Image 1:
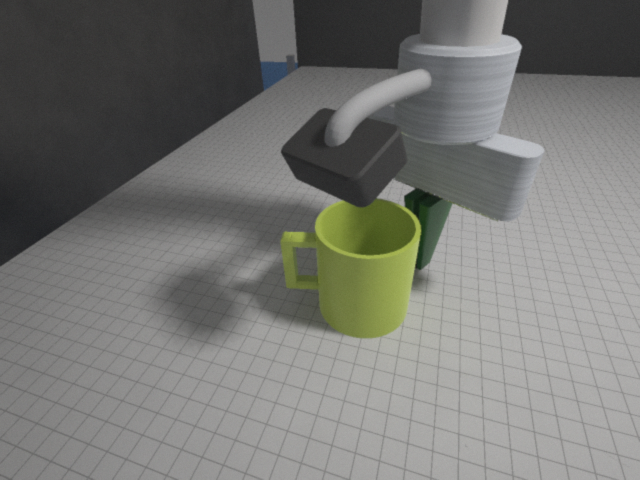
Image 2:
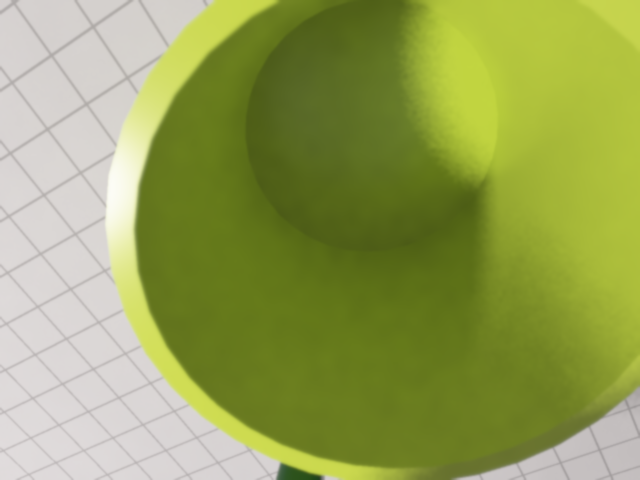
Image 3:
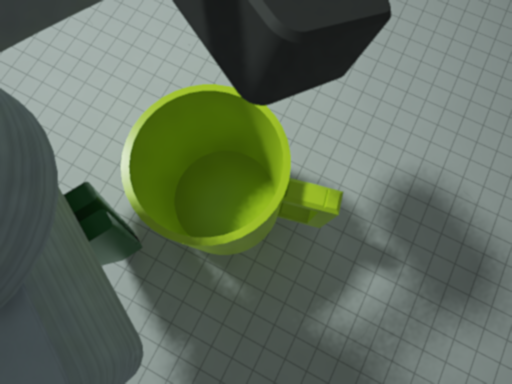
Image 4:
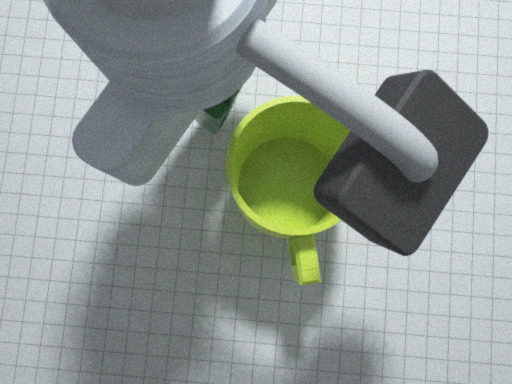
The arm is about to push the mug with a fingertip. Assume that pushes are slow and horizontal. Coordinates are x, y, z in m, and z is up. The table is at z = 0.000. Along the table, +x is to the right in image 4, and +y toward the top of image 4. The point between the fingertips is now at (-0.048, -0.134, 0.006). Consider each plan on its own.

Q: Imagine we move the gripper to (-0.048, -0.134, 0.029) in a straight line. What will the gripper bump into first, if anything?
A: Nothing

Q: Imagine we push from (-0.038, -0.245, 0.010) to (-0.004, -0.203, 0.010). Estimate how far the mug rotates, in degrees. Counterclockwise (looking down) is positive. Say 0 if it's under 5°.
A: 0

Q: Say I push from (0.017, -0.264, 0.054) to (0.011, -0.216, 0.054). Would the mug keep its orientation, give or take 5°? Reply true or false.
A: true

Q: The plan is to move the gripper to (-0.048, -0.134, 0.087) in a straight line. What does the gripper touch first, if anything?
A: Nothing

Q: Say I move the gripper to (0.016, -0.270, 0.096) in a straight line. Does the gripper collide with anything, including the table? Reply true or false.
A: true

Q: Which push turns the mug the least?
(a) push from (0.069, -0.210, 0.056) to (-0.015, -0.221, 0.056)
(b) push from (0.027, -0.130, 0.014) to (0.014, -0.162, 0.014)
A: (b)

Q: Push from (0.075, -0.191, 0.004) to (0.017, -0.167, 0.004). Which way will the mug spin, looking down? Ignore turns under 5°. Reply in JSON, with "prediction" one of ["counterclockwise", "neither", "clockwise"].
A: {"prediction": "counterclockwise"}

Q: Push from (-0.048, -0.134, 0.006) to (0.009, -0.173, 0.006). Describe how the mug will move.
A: It slides, and turns clockwise by about 10° (seen from above).

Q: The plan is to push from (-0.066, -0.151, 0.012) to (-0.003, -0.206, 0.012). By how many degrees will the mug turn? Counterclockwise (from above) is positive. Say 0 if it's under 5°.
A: 25

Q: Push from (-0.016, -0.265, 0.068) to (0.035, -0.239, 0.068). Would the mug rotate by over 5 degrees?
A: Yes.
